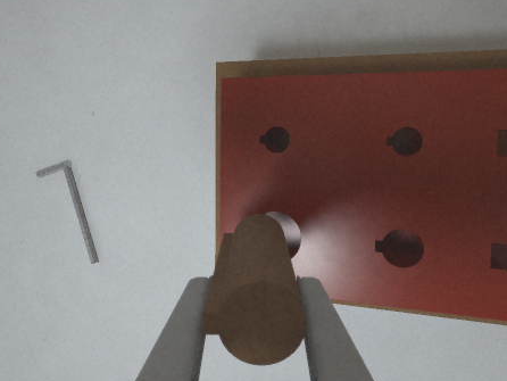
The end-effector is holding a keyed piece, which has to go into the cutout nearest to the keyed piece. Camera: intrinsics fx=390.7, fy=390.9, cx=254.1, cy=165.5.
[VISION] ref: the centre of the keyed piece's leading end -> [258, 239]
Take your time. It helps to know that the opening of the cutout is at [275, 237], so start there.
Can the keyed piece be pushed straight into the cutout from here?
No. Swing the keyed piece's rear end 16° to the left and 3° toward the top of the picture, pivoting on its leading end. Move the keyed piece 4.2 mm to the right and 1.9 mm toward the bottom of the picture. Then slide it straight in.
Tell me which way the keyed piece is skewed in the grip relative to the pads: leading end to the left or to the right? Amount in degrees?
0°
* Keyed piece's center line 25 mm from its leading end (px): [259, 261]
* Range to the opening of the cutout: 17.9 cm
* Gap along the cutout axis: 12.6 mm
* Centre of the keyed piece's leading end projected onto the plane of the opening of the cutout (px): [266, 232]
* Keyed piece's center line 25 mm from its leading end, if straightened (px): [240, 257]
